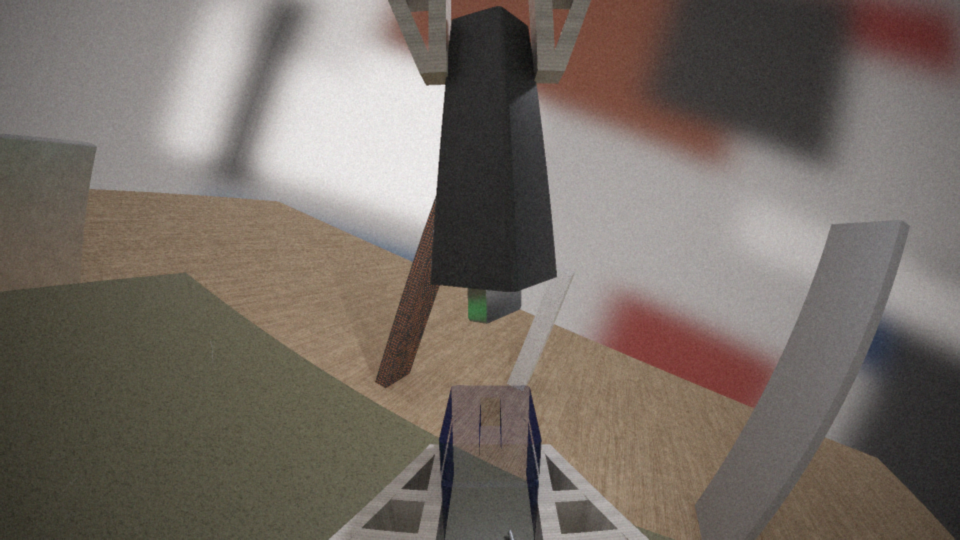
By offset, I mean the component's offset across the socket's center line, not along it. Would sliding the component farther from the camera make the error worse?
Yes
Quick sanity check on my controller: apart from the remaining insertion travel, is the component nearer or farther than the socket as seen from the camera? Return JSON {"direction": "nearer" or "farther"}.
{"direction": "farther"}
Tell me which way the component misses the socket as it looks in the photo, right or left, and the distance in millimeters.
Right, 1 millimeter
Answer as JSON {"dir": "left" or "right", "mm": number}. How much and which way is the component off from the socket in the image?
{"dir": "right", "mm": 1}
